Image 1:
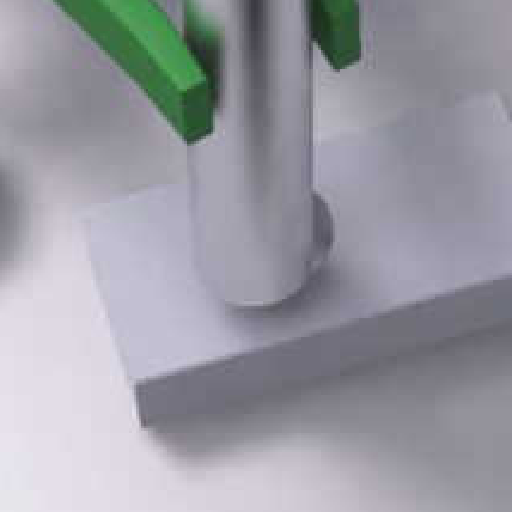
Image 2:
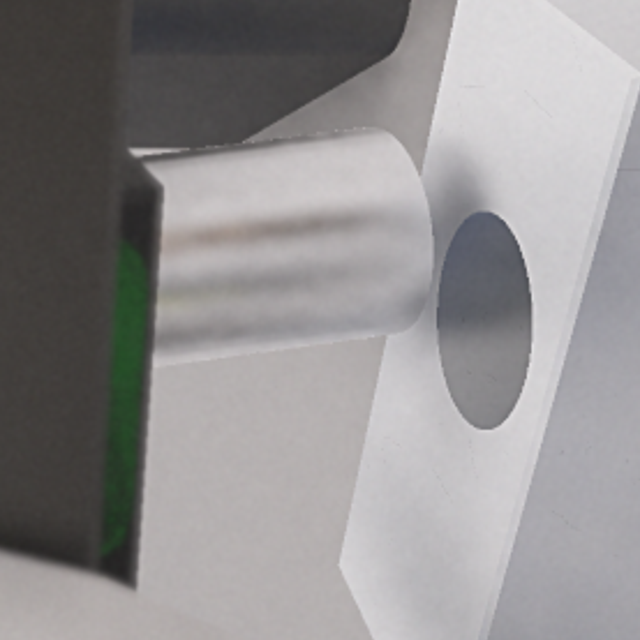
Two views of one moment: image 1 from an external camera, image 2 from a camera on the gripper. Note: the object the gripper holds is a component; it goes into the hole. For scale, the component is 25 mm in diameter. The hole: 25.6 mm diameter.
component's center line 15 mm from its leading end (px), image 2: [259, 246]
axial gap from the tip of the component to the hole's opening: 10 mm
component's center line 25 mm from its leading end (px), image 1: [250, 182]
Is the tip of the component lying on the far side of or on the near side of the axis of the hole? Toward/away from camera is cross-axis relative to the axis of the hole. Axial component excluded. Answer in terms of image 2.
far side
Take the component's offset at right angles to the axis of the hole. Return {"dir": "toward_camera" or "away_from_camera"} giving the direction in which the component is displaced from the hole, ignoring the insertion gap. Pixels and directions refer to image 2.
{"dir": "away_from_camera"}
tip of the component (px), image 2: [379, 230]
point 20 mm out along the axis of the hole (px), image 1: [270, 185]
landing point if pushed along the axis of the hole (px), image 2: [463, 230]
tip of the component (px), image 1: [252, 256]
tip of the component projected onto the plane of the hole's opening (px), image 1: [254, 278]
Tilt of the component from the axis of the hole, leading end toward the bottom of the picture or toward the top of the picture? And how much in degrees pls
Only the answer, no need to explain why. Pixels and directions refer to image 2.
7 degrees up
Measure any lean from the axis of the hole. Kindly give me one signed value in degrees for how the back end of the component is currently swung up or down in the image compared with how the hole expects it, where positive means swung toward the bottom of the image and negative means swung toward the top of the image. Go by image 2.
+7°
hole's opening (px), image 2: [481, 320]
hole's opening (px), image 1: [273, 230]
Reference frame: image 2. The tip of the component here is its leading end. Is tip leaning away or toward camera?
away
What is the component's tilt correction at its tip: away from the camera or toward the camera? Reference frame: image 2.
The tip needs 6° toward the camera.
